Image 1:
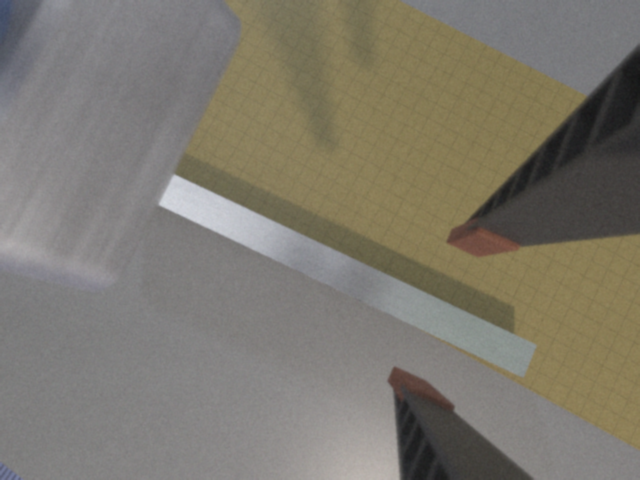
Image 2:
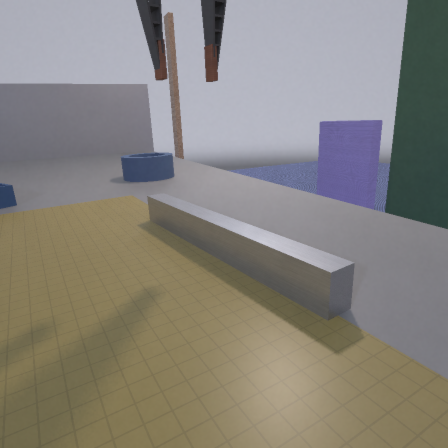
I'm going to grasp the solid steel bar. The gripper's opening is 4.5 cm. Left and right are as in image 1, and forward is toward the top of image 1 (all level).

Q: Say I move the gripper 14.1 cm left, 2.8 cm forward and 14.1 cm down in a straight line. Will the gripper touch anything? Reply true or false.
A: true
